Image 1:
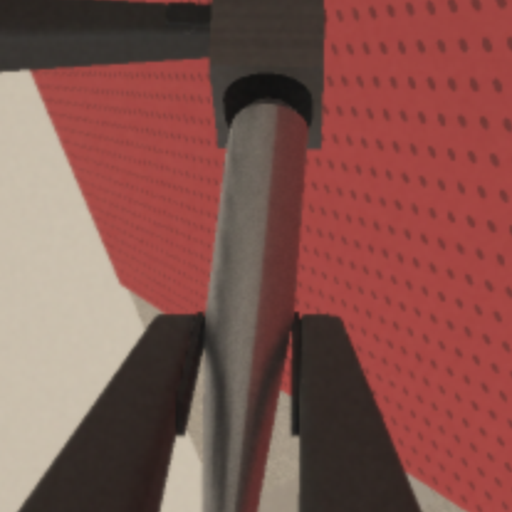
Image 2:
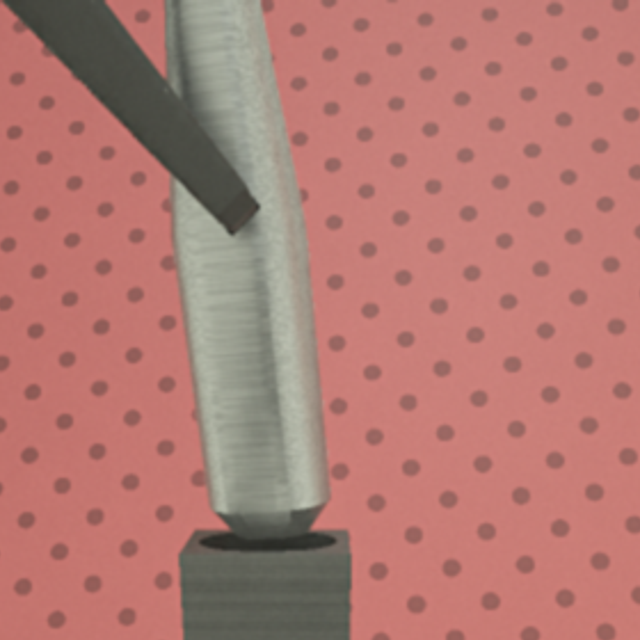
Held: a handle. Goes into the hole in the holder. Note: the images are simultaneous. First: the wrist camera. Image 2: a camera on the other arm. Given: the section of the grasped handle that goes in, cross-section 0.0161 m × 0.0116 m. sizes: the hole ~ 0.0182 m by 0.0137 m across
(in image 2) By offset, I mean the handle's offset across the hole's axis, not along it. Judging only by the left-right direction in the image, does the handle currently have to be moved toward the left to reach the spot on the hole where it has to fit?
Yes
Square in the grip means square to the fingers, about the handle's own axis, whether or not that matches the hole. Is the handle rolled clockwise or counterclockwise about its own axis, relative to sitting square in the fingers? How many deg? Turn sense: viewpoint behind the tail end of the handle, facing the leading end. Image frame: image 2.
Clockwise, 12.5°
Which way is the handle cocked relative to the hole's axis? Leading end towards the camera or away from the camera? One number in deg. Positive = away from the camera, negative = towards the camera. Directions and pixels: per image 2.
+3.0
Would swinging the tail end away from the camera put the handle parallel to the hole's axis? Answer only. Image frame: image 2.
Yes
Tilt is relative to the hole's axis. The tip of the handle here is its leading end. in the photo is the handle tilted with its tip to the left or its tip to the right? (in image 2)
right
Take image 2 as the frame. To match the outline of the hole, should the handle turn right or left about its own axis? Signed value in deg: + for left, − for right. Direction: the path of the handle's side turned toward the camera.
-12.4
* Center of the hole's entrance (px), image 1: [268, 110]
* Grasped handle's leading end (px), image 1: [269, 119]
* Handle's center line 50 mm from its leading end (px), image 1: [239, 412]
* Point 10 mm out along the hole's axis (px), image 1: [267, 164]
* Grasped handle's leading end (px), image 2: [273, 531]
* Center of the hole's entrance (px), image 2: [268, 540]
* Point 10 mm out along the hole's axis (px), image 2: [266, 463]
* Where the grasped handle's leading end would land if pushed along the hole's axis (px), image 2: [274, 540]
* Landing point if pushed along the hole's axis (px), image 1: [269, 112]
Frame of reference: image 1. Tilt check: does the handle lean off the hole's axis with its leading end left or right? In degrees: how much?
Right, 3.5°
